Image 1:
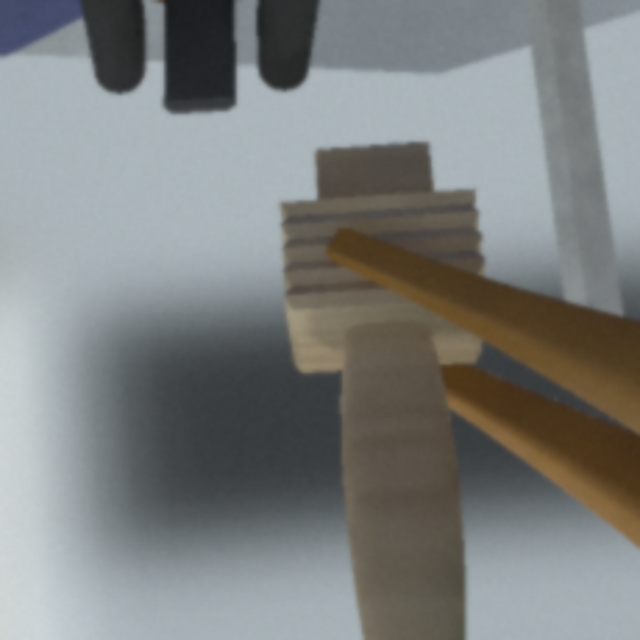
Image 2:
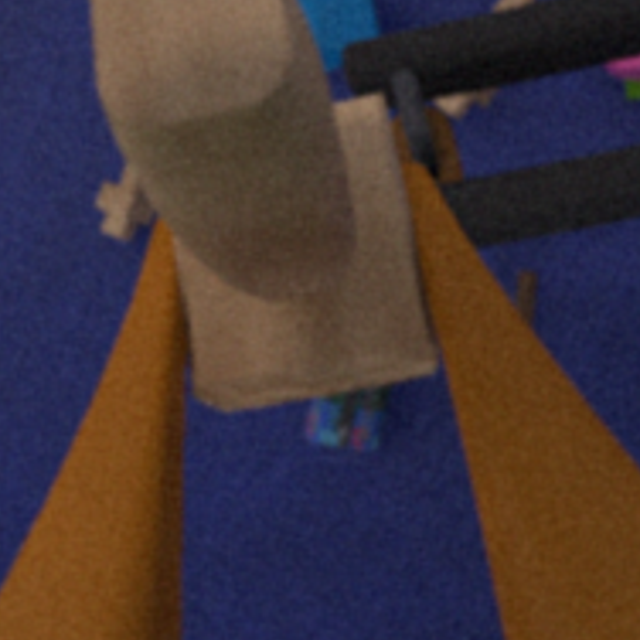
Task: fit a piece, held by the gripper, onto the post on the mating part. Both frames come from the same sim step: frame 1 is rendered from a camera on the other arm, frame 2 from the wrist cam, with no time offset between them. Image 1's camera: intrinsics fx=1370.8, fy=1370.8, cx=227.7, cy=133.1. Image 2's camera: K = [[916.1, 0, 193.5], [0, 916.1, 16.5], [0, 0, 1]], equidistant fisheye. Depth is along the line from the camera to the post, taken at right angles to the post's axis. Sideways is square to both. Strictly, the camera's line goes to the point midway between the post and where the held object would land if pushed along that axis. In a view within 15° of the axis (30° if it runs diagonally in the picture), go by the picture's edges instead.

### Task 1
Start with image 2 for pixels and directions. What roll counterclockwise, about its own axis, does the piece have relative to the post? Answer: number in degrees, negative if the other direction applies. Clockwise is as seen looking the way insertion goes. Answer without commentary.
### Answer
0
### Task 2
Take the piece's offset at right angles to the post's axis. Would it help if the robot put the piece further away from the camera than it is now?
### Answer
Yes
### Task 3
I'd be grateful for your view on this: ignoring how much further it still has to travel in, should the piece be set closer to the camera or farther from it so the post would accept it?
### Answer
farther
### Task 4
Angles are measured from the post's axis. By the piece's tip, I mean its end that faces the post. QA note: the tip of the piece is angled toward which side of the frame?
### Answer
Left
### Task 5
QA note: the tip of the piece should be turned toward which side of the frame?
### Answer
Right
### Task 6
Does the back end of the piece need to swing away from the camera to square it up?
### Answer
Yes
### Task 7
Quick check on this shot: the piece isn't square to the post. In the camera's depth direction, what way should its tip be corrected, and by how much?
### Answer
Toward the camera, 2°
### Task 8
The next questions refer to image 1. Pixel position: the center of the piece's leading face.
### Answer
x=372, y=161
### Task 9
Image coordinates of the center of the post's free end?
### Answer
x=200, y=109
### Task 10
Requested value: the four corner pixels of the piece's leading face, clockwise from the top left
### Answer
x=313, y=148, x=429, y=139, x=428, y=173, x=317, y=181
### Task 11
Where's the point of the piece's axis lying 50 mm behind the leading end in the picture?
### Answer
x=403, y=516
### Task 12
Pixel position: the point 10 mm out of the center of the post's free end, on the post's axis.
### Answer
x=200, y=178
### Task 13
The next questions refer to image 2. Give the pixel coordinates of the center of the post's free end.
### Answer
x=409, y=101
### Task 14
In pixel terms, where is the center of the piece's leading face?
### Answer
x=320, y=298
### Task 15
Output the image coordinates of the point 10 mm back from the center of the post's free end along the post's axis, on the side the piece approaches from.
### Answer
x=399, y=67
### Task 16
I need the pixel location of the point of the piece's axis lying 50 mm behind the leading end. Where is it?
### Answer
x=245, y=142
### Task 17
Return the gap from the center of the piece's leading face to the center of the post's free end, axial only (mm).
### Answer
2 mm
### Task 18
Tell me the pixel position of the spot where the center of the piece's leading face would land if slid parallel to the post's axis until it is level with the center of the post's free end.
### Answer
x=323, y=301
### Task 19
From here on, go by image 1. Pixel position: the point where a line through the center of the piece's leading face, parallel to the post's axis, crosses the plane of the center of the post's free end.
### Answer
x=371, y=150
